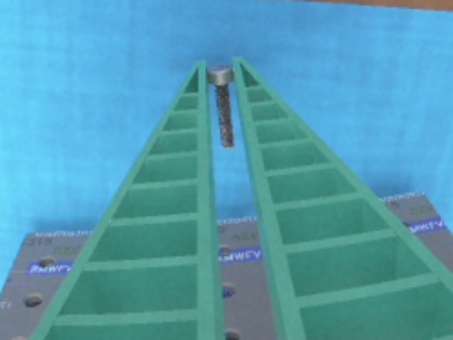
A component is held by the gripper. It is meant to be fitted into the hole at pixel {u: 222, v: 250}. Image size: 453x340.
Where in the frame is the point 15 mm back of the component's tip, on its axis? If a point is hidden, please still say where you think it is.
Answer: (222, 99)
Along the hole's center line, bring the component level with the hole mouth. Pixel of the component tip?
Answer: (238, 233)
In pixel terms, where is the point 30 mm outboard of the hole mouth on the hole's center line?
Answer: (211, 166)
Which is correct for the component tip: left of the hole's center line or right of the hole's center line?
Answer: right
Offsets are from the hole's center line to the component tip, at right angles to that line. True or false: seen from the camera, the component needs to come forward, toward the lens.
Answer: True
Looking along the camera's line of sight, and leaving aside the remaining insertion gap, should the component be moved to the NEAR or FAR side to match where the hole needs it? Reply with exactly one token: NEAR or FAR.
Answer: NEAR
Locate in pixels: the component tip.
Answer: (228, 146)
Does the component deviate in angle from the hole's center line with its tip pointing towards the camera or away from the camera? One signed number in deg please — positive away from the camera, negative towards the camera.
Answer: 0.0
